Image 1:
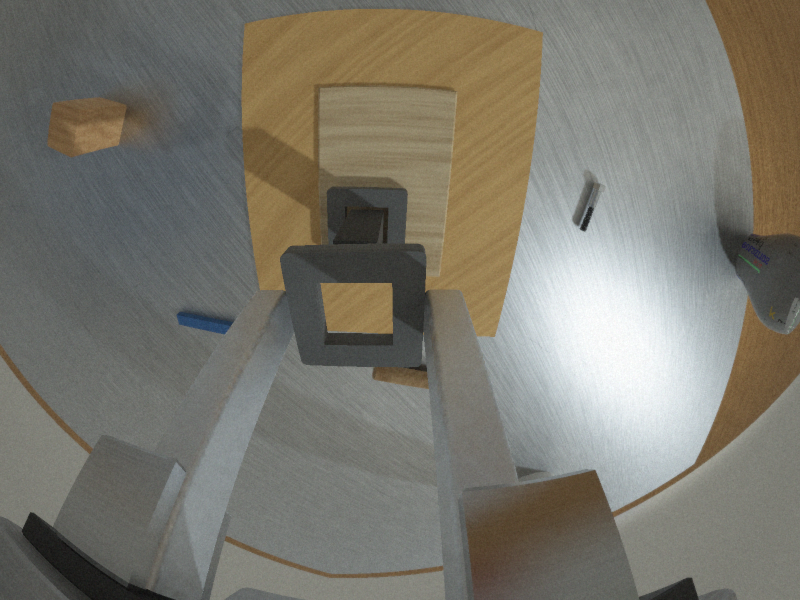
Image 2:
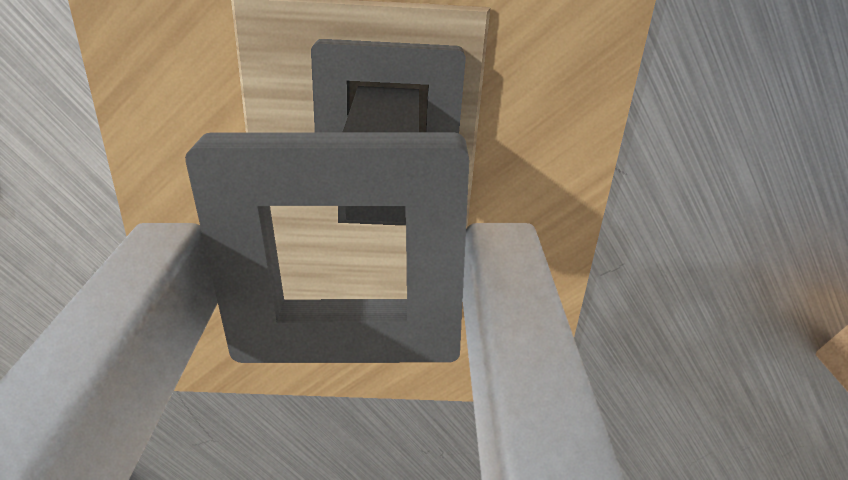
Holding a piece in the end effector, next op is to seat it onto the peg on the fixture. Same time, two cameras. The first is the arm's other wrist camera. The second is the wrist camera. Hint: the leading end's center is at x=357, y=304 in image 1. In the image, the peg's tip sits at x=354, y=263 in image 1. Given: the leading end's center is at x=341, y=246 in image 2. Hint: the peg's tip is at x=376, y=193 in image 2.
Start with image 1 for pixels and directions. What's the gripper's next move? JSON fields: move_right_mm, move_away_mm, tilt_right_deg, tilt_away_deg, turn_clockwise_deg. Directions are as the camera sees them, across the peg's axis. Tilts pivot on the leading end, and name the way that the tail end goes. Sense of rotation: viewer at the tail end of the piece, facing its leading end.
{"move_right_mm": -4.9, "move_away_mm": -1.4, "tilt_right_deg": 0, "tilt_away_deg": 0, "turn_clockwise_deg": 3}
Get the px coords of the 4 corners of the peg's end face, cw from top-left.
x=337, y=246, x=371, y=248, x=371, y=279, x=338, y=278
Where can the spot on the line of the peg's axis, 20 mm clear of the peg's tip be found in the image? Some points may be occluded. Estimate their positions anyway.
x=347, y=287
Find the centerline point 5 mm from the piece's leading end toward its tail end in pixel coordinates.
x=355, y=313
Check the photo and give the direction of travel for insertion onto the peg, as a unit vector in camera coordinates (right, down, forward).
[0.00, -0.51, 0.86]
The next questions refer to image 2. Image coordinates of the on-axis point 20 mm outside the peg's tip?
x=369, y=240
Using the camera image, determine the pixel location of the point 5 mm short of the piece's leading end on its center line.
x=338, y=262
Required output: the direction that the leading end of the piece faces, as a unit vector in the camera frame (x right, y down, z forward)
[0.00, -0.52, 0.86]
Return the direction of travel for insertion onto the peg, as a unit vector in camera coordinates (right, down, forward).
[0.00, -0.51, 0.86]
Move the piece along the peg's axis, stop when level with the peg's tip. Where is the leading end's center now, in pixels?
x=356, y=182
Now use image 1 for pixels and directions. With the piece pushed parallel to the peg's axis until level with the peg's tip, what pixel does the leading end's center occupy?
x=365, y=269
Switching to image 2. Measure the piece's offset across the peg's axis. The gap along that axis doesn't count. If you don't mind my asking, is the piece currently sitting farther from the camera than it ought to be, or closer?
closer
